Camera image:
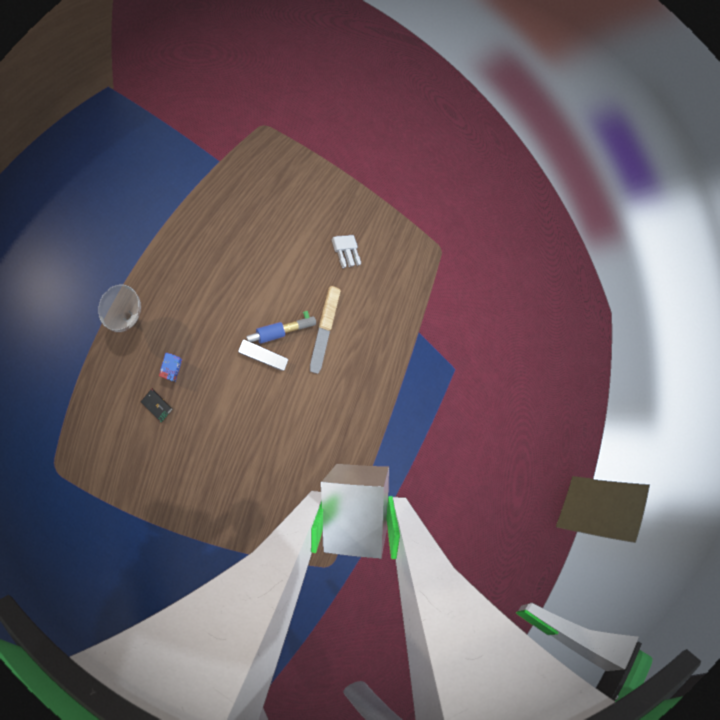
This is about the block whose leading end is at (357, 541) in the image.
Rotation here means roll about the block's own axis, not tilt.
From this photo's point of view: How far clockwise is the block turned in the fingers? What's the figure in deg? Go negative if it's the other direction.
9

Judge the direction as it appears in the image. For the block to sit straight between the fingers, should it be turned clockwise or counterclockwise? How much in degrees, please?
9° counterclockwise

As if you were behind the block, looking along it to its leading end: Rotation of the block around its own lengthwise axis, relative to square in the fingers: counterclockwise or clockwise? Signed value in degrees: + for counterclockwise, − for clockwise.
-9

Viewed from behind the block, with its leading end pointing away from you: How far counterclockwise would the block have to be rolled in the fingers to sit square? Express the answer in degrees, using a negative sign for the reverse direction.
9
